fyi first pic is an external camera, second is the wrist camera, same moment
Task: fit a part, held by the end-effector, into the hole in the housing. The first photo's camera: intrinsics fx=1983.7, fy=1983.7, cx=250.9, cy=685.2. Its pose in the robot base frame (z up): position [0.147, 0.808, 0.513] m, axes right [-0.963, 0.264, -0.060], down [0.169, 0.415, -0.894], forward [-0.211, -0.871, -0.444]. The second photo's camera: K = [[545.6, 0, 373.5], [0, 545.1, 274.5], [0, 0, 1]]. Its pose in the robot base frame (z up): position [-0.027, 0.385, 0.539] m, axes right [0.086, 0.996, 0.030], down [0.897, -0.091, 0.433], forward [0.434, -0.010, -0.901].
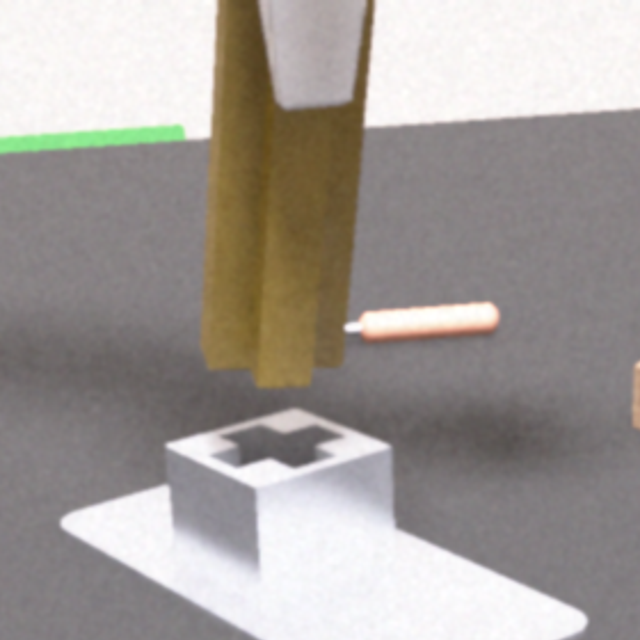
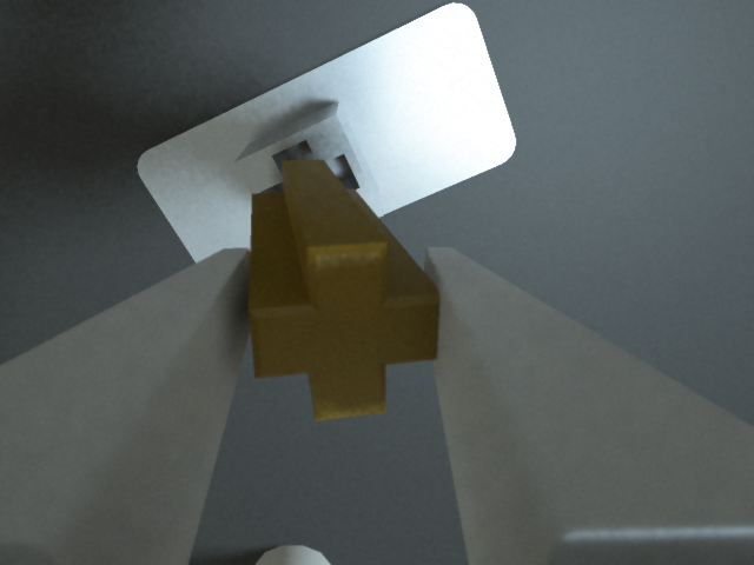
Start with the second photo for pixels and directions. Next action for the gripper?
Tilt the part's rear end 8° left and 8° away from the camera, pivoting on its tip. Roll it 25° counterclockwise, as seen from its rear end. Then guide it straight in.
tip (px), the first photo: (271, 359)
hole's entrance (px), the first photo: (277, 445)
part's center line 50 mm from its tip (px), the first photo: (284, 157)
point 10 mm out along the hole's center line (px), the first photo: (274, 406)
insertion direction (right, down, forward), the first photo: [0.06, 0.89, 0.44]
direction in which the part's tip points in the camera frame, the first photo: [-0.06, 0.82, 0.57]
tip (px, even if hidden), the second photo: (304, 210)
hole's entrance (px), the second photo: (310, 189)
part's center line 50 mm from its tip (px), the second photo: (322, 259)
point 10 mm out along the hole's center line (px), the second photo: (308, 198)
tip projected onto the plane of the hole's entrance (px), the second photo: (309, 190)
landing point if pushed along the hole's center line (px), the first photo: (276, 445)
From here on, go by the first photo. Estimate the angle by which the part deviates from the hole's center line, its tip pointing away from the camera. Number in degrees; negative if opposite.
9
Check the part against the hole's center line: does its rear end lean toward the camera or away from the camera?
toward
